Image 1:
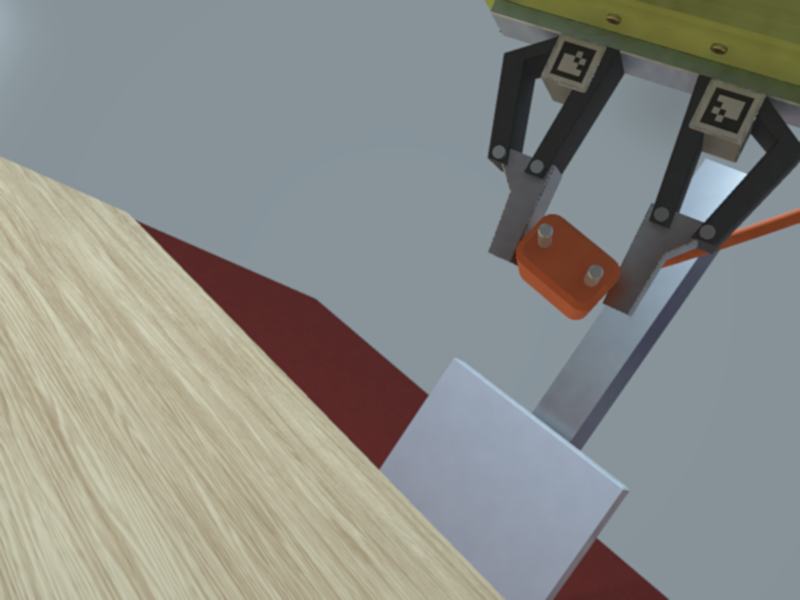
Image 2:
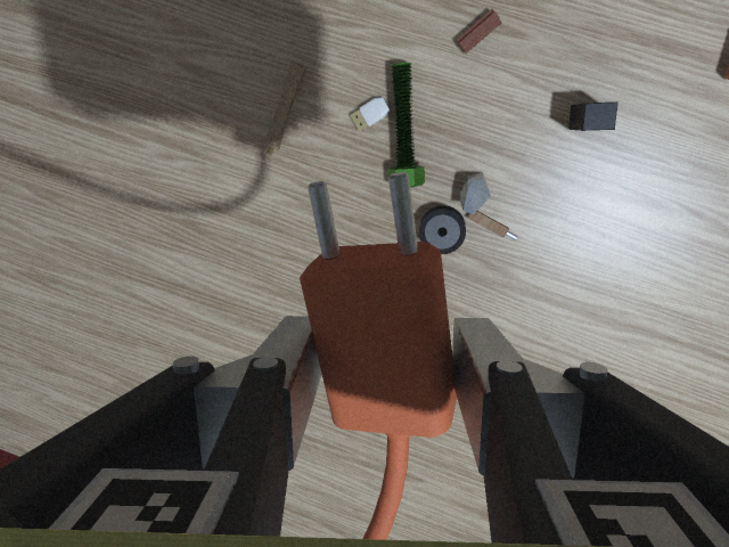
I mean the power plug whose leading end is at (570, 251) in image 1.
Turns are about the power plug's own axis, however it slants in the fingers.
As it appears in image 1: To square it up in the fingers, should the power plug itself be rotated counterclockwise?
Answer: yes

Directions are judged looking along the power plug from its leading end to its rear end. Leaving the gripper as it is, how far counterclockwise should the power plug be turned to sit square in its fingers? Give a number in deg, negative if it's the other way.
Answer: 15

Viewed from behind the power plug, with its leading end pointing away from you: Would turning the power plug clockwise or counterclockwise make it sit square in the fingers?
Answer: clockwise

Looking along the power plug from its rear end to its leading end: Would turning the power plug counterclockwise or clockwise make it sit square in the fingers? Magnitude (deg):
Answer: clockwise, 15°
